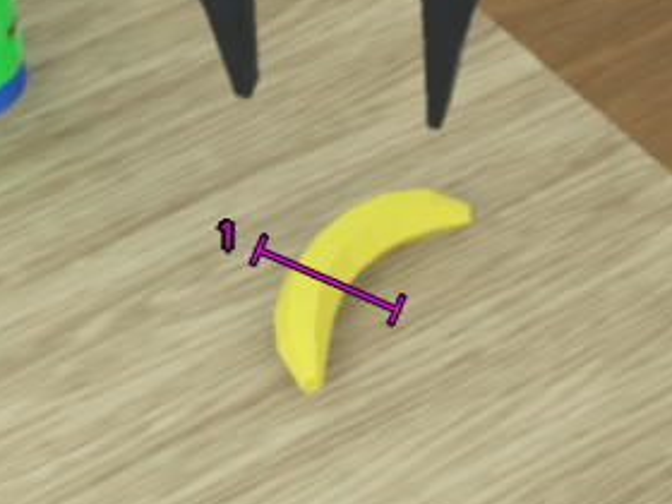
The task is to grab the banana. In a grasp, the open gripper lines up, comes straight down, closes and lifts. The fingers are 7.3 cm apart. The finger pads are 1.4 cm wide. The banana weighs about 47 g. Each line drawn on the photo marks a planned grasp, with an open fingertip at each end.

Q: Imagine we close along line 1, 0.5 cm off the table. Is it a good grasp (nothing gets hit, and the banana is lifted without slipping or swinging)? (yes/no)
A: yes
